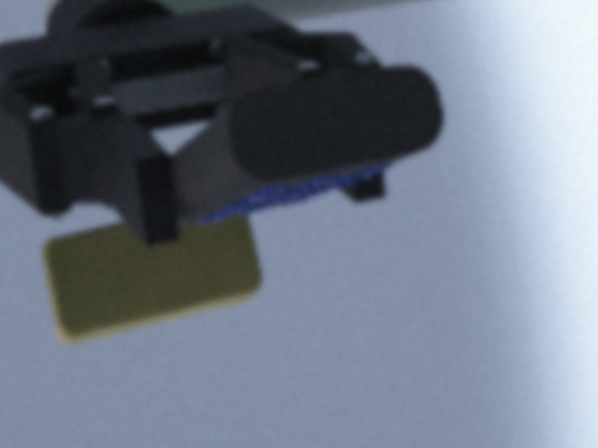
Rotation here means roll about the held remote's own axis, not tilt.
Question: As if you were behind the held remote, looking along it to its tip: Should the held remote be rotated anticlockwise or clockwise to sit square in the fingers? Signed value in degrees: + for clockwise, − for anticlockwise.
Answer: 0
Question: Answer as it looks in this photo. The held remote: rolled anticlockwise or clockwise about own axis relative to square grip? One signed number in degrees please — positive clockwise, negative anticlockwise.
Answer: 0
